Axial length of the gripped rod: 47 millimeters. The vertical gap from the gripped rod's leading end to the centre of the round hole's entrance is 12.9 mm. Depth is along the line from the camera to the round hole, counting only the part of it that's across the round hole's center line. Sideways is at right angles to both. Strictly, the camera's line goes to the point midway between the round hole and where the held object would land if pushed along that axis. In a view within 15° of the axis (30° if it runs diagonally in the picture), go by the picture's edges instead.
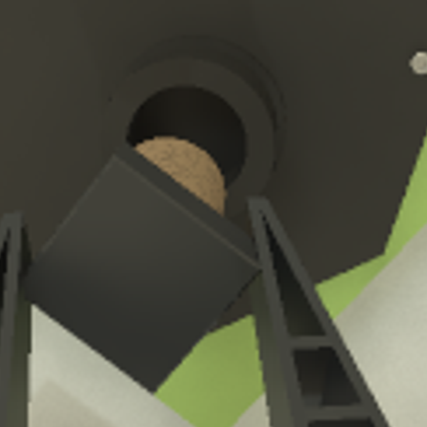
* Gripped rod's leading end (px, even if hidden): (168, 191)
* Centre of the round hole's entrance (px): (186, 145)
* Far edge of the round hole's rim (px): (162, 196)
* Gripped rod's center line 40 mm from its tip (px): (140, 263)
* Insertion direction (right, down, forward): [0.19, -0.27, 0.95]
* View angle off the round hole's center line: 18°
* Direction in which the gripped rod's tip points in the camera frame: [0.15, -0.23, 0.96]
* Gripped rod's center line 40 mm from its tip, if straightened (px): (132, 271)
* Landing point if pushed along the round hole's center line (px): (177, 171)

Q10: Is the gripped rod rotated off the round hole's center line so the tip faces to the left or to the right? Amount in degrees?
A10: Left, 1°

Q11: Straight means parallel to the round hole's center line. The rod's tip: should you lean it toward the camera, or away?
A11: toward

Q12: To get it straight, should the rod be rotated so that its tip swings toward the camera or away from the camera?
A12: Toward the camera

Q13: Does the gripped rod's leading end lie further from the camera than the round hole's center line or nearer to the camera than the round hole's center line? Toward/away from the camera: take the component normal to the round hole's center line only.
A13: Further
